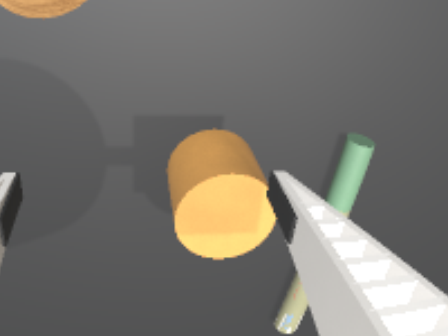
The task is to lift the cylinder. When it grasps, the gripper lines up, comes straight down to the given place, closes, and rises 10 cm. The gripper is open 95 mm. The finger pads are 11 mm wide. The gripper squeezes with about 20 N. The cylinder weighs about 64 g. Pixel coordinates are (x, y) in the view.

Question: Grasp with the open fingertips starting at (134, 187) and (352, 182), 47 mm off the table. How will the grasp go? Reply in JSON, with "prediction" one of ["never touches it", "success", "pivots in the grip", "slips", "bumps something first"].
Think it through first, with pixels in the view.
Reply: Way in: clear.
Between the pads: nothing. They close 4 mm short of it.
Answer: {"prediction": "never touches it"}
